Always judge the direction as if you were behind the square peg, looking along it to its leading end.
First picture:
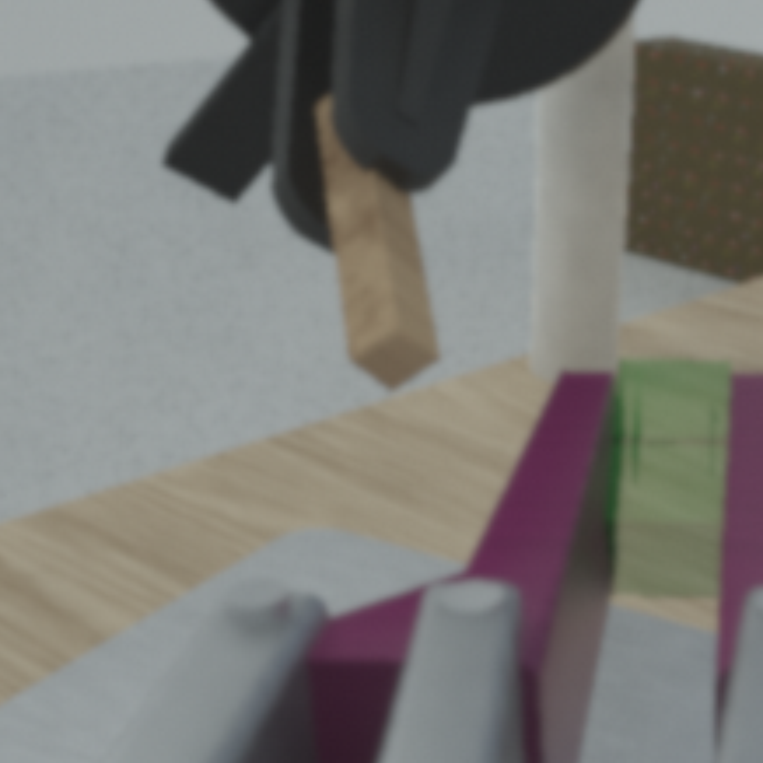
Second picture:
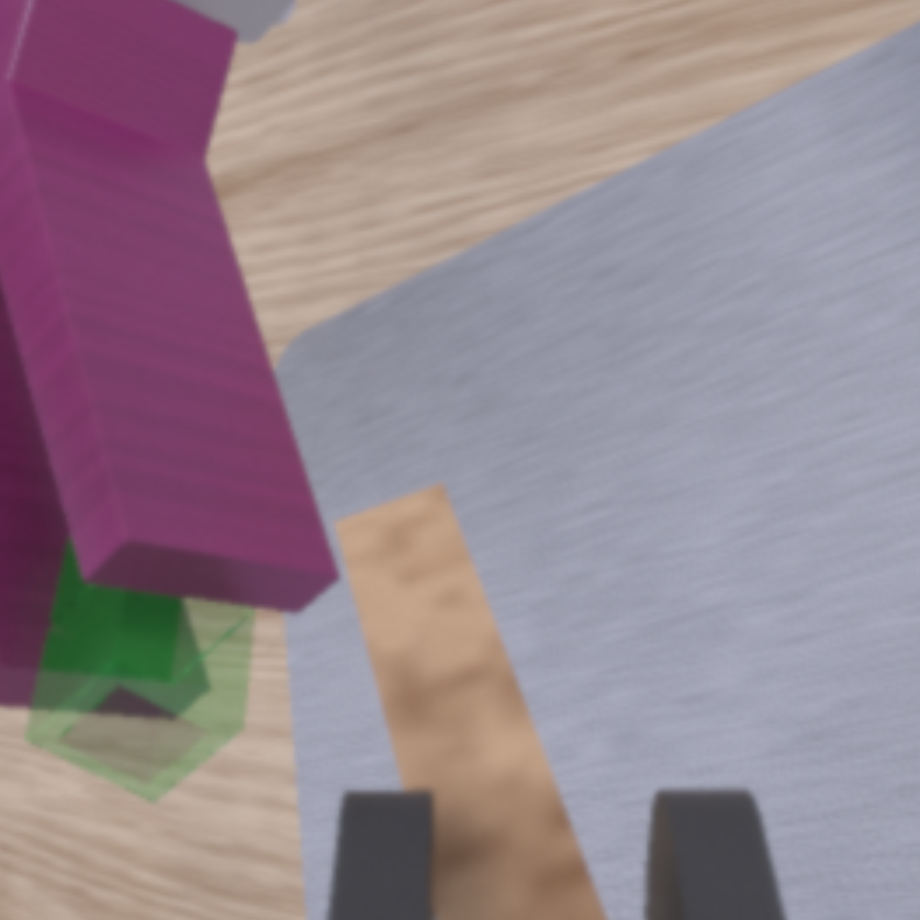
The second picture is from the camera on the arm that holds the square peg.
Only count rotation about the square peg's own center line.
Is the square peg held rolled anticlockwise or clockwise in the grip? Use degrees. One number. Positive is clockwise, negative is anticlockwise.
-17
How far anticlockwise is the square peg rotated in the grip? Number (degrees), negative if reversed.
+17
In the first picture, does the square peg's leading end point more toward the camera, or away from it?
toward
